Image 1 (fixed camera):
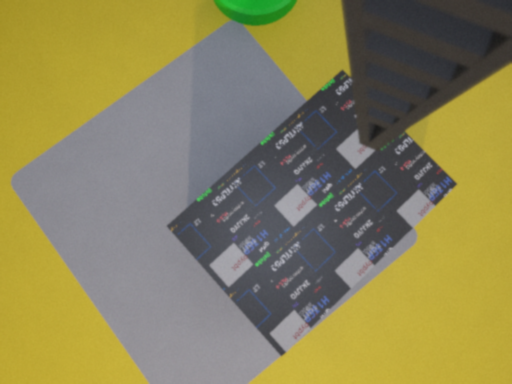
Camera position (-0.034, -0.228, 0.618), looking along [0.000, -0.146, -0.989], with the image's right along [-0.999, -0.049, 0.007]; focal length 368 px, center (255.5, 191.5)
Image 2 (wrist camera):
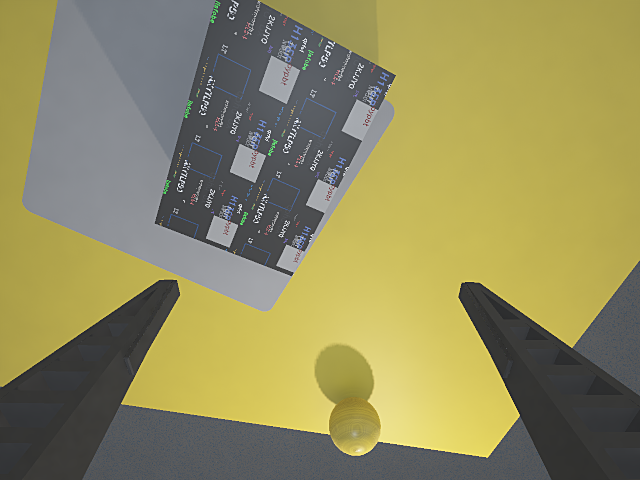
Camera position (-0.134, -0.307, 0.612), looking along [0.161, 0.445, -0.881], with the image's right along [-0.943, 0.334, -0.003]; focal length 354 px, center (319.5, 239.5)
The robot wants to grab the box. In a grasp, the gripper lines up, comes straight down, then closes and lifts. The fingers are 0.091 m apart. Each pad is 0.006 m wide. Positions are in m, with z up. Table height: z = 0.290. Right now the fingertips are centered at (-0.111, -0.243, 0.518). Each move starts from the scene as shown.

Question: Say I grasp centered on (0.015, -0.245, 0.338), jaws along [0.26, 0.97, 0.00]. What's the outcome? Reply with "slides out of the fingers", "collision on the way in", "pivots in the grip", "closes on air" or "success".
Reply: slides out of the fingers

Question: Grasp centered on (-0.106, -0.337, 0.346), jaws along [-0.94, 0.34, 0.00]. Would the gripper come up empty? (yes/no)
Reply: yes

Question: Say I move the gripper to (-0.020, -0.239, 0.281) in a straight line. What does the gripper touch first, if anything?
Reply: The box
